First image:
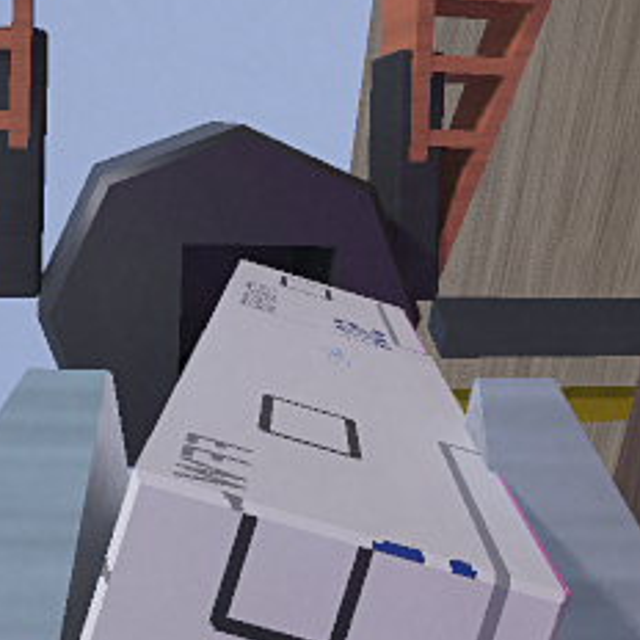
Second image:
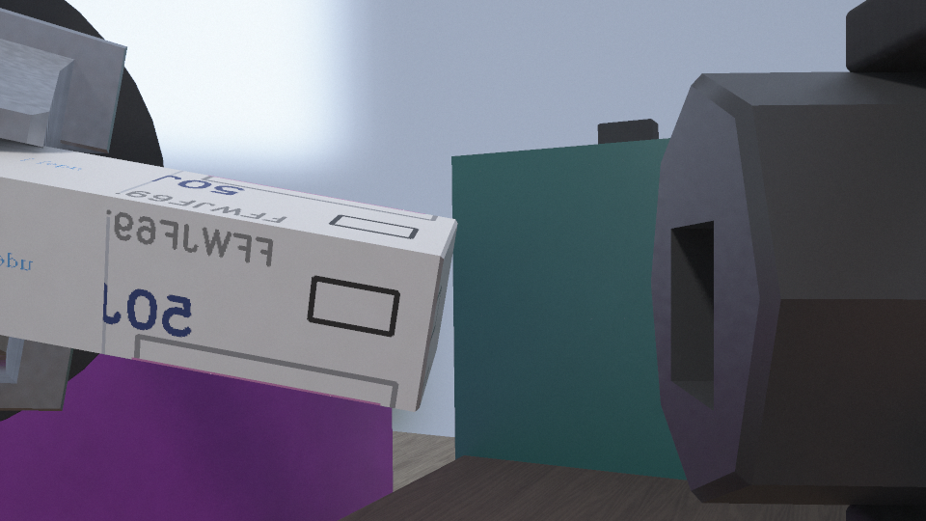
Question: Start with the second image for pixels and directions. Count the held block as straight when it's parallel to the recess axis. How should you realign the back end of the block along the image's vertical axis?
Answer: Tilt it down
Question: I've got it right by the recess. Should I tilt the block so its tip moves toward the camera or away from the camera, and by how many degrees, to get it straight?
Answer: Tip toward the camera, 2°
